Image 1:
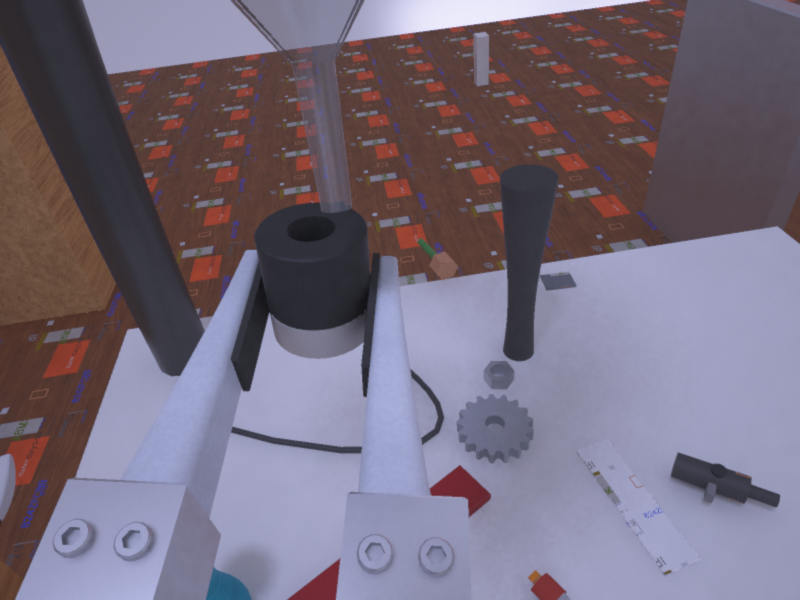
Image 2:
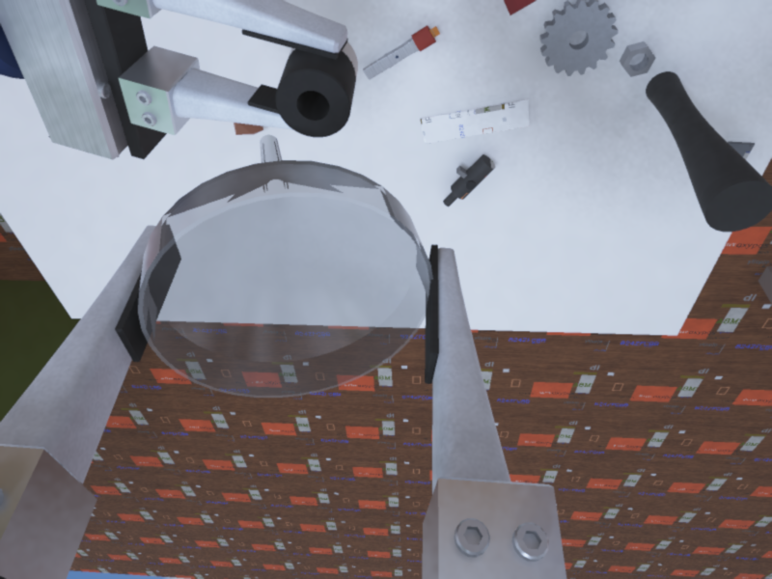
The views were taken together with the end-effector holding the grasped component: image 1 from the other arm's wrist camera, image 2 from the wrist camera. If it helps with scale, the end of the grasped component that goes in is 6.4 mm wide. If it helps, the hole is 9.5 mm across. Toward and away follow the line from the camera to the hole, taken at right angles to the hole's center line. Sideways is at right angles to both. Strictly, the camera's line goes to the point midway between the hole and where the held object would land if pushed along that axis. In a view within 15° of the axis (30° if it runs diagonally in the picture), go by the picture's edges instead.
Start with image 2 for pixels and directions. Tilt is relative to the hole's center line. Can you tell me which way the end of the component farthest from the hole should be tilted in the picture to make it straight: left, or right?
Left
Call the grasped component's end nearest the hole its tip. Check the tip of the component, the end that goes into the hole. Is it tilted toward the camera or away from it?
Away from it
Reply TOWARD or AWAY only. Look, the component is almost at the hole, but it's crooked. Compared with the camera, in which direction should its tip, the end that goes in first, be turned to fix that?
TOWARD
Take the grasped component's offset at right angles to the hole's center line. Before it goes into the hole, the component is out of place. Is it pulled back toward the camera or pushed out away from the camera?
Pushed out
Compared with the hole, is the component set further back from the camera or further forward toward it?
Further back
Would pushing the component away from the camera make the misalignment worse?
Yes
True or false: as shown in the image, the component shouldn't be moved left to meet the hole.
True
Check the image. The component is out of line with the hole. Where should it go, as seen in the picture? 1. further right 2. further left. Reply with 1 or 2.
1
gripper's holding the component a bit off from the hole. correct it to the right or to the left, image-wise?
to the right
